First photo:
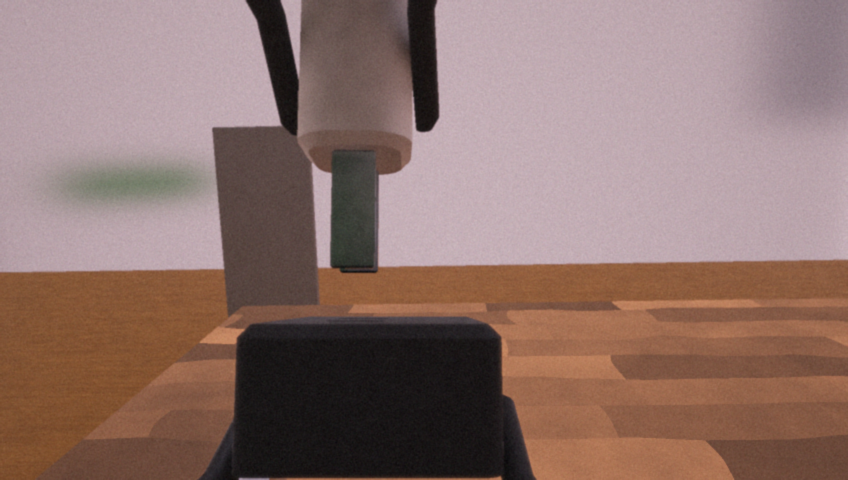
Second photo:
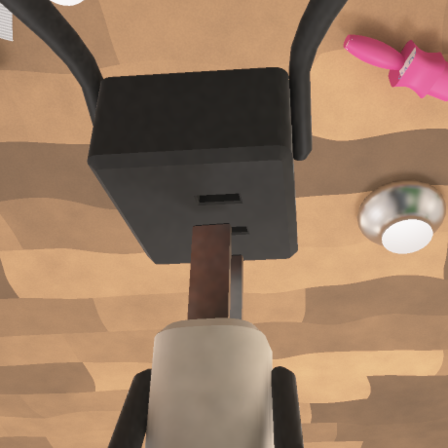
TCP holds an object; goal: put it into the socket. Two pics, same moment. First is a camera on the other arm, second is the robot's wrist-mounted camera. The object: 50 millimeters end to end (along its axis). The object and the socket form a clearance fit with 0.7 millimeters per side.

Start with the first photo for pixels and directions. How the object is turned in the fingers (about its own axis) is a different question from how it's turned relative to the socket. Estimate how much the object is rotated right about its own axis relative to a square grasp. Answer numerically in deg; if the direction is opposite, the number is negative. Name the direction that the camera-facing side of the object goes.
7
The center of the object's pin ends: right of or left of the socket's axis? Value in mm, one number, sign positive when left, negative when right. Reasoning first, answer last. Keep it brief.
Leading end at (356, 271), socket at (359, 319)
Gap along the axis ≈ 7.5 mm
Pushed straight in, it lands at (355, 320)
Its miss has a component of 4.2 px left
Scale that way ≈ 6.45 px/mm
Offset = 4.2 / 6.45 = 0.7 mm
So: 0.7
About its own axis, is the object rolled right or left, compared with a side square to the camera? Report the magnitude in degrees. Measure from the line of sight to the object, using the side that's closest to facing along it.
Left, 4 deg
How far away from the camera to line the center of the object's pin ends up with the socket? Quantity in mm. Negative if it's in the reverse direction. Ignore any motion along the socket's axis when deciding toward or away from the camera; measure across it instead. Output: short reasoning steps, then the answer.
The first photo: leading end at (356, 271), socket at (359, 319)
The second photo: leading end at (219, 241), socket at (223, 216)
Let g be the gap along the axis, d the offset away from the first photo's camera, and s the offset to the right in the first photo
s ≈ -0.6 mm
In the first photo it looks 7.4 mm out along the axis: 1.0 g + 0.03 d = 7.4
In the second photo it looks 4.5 mm out along the axis: 0.88 g + 0.46 d + 0.13 s = 4.5
Solving: g = 7.5 mm, d = -4.5 mm
So: 4.5
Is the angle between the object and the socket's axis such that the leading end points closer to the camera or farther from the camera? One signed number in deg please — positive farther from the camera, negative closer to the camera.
0
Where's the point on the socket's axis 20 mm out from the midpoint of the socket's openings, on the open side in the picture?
(361, 196)
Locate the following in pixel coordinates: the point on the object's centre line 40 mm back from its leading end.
(359, 23)
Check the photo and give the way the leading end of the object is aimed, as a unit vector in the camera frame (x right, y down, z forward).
[0.00, 0.99, -0.11]
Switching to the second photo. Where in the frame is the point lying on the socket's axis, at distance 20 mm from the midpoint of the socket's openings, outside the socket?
(220, 317)
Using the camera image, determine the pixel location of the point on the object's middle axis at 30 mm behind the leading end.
(214, 420)
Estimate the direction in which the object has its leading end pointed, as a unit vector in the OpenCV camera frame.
[-0.02, -0.88, 0.48]
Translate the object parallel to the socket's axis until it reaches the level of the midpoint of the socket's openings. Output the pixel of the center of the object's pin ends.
(220, 204)
